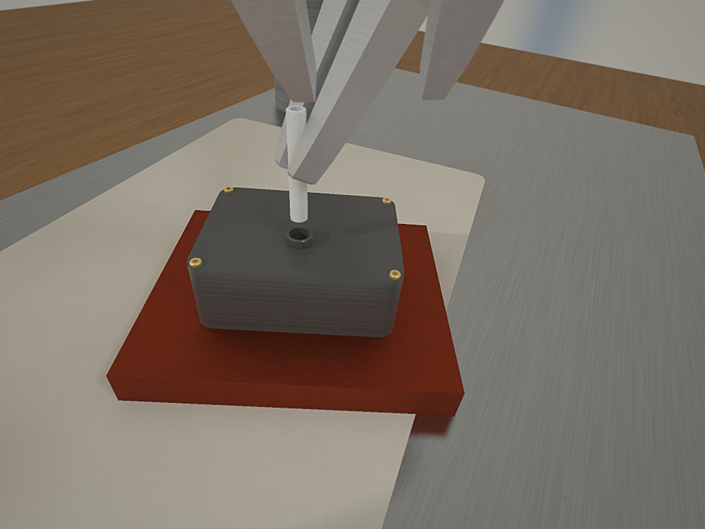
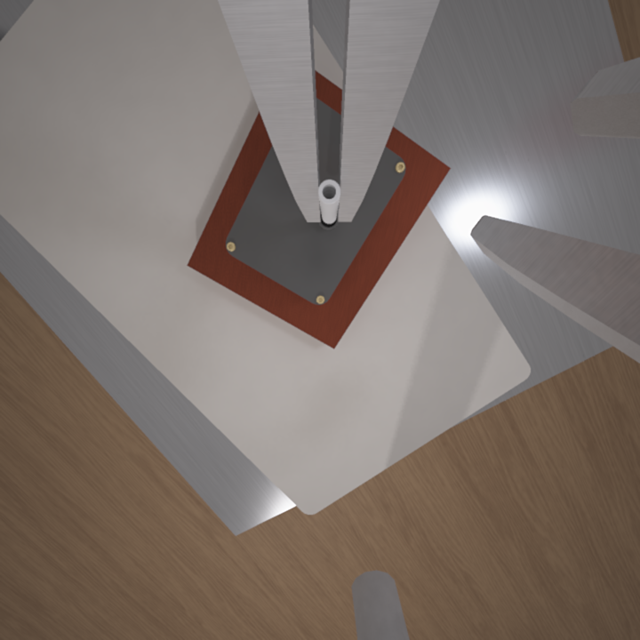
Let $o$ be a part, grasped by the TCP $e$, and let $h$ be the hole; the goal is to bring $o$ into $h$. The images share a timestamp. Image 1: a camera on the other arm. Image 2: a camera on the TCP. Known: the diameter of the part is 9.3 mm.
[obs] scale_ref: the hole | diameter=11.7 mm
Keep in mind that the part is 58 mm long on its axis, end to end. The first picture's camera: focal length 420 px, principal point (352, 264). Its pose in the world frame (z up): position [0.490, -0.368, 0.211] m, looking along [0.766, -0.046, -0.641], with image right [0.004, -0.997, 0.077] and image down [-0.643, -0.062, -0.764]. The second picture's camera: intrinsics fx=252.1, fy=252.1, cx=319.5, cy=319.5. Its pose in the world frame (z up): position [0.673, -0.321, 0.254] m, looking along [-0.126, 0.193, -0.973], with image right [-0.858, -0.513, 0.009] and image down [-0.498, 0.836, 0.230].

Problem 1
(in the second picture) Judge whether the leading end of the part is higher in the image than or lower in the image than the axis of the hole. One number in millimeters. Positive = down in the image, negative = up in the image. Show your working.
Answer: Leading end at (329, 215), hole at (328, 218)
Gap along the axis ≈ 10.7 mm
Pushed straight in, it lands at (328, 218)
Its miss has a component of 0.3 px down in the image
Scale that way ≈ 1.57 px/mm
Offset = 0.3 / 1.57 = 0.2 mm
Answer: 0.2

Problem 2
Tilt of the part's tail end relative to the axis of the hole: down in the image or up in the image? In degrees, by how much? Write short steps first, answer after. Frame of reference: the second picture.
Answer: Leading end at (329, 215)
50 mm back along its center line: (329, 196)
If it were straight, that would be at (334, 196)
The difference has a component of 0.0 px down in the image
At about 2.44 px/mm, that's 0.0 / 2.44 = 0.0 mm
Its tail end leans asin(0.0 / 50) = 0° that way
Answer: 0 degrees
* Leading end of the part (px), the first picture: (299, 217)
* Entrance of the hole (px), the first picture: (299, 233)
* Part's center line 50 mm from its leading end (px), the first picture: (296, 126)
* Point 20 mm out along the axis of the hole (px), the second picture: (329, 212)
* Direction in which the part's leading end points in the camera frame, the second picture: [0.04, -0.23, 0.97]
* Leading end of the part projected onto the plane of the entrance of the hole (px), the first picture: (299, 233)
